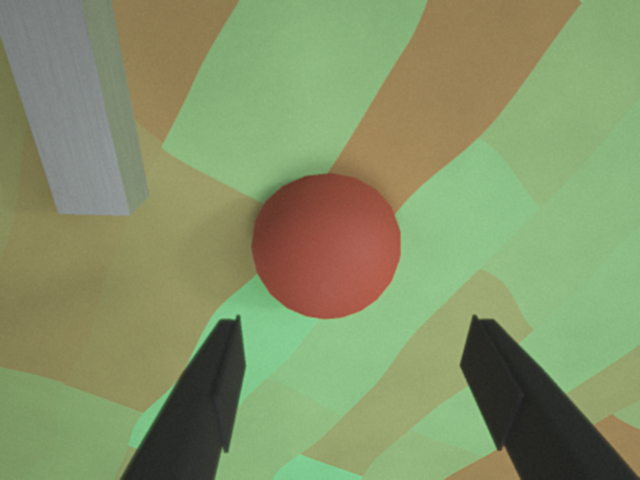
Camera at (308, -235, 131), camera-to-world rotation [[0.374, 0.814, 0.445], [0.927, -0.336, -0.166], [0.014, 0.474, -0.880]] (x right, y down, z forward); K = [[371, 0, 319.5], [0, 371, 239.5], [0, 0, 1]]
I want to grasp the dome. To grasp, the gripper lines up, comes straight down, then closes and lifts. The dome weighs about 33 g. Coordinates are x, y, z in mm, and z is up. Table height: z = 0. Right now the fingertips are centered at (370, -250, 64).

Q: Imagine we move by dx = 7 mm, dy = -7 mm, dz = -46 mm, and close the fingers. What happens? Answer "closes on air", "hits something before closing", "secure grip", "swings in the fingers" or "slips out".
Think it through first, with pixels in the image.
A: Open fingertips: (255, 268) and (402, 268)
Their height above the table: 18 mm
Way in: clear.
The fingers overlap it by 11 mm from their tips.
They meet a corner or a slope.
That's too steep for friction to hold.
Answer: slips out
